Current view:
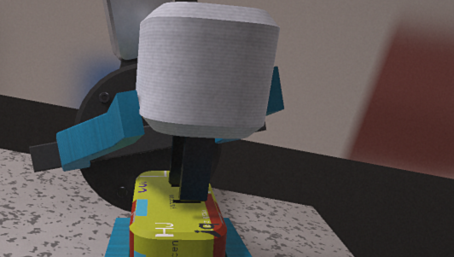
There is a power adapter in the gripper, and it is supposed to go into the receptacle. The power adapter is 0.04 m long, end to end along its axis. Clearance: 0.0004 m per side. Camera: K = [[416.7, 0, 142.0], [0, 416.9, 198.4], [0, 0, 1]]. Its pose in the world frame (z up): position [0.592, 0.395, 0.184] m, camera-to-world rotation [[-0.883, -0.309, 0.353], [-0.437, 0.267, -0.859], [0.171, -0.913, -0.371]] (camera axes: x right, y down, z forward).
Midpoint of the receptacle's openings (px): (185, 193)
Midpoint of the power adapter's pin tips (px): (186, 192)
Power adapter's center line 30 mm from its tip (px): (200, 60)
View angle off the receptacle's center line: 71°
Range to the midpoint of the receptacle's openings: 11.3 cm
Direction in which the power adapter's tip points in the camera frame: [-0.07, 0.95, 0.32]
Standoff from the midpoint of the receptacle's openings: 4.3 mm
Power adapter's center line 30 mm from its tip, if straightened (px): (191, 60)
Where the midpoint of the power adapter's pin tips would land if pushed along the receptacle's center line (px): (185, 208)
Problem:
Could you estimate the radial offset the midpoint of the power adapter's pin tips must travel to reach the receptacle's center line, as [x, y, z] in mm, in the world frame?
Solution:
[4.1, -10.5, -0.2]
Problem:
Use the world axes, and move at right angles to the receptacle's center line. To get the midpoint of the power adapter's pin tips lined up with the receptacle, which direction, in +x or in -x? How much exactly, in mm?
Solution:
+x, 4.1 mm
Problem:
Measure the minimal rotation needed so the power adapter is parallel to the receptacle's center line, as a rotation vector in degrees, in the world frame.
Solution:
[-3, 3, 0]
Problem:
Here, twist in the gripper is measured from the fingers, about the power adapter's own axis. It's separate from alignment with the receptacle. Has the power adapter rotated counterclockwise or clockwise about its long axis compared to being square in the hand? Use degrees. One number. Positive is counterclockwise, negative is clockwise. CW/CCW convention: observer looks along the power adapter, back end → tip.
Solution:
-1
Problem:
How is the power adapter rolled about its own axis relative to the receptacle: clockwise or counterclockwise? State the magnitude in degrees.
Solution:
Counterclockwise, 9°
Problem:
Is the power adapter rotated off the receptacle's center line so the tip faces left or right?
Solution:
Left
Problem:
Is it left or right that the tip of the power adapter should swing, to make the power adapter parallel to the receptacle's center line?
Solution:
Right
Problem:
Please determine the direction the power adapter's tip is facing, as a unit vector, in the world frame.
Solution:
[-0.12, 0.01, -0.99]
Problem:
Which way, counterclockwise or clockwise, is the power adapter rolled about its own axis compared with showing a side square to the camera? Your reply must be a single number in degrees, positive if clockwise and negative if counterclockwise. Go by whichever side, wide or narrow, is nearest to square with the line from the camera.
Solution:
-15
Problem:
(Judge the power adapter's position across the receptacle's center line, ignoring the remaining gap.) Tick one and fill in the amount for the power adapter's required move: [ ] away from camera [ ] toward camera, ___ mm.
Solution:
Away from camera, 11.3 mm
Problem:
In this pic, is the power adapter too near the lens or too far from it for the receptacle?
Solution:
Too near
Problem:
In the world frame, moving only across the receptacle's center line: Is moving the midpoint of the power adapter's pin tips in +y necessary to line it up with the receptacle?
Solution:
No
